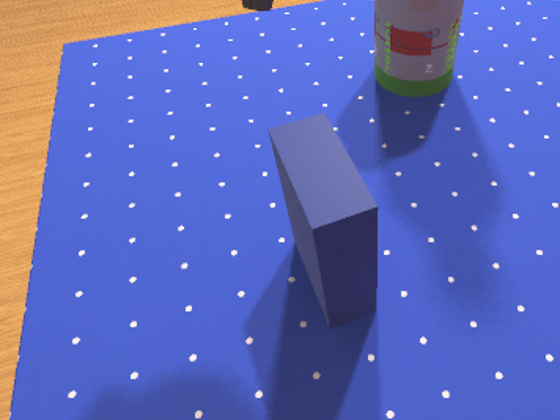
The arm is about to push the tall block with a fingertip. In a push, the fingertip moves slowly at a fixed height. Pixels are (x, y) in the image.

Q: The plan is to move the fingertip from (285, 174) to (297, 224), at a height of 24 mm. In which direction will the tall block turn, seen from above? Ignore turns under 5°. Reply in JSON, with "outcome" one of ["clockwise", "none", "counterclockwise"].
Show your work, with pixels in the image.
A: In the image, it goes mostly down.
The center of mass is at (327, 227). Projected to the push's height, it's at (330, 251).
The push's line passes left of the center of mass.
Pushing down, left of the center of mass, turns it counterclockwise.
Answer: {"outcome": "counterclockwise"}
